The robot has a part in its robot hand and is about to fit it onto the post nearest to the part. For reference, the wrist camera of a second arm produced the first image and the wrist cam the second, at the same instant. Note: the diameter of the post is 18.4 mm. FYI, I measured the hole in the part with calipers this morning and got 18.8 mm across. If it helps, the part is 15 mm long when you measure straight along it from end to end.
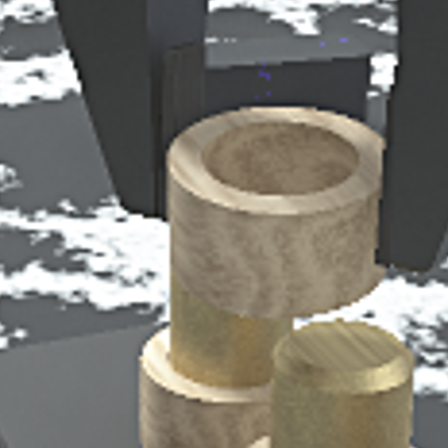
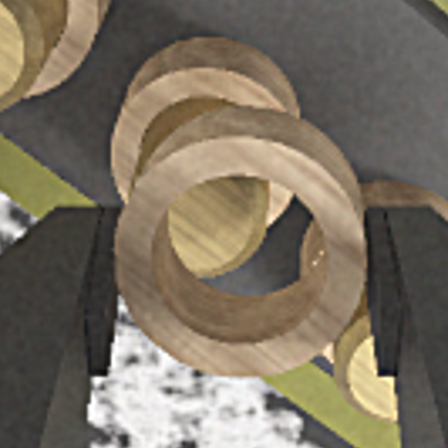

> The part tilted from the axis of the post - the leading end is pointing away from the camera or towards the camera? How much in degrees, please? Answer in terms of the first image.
7 degrees away

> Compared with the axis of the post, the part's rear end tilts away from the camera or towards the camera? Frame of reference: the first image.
towards

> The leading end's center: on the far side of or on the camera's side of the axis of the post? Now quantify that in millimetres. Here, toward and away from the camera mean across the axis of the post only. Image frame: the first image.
2.6 mm to the camera's side

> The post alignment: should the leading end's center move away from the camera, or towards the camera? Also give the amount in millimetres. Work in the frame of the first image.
2.6 mm away

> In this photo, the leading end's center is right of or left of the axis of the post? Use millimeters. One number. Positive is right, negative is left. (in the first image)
-8.8

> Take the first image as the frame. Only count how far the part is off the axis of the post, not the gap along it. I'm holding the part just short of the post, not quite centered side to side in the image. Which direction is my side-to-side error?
Leftward.
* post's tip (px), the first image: [344, 344]
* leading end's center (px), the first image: [278, 260]
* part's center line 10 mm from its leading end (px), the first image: [279, 190]
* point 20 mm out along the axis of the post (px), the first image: [353, 201]
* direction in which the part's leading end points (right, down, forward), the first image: [0.01, 0.86, 0.50]
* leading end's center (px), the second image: [248, 219]
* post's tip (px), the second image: [195, 219]
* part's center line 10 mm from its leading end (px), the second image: [242, 247]
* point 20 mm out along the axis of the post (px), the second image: [184, 294]
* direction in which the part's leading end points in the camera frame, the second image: [0.08, -0.36, 0.93]
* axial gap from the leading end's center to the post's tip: 12.7 mm
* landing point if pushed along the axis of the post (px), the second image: [251, 177]
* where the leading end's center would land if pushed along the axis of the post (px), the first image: [274, 349]

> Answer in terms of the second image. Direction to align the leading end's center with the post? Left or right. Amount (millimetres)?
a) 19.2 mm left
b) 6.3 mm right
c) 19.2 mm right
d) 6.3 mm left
d
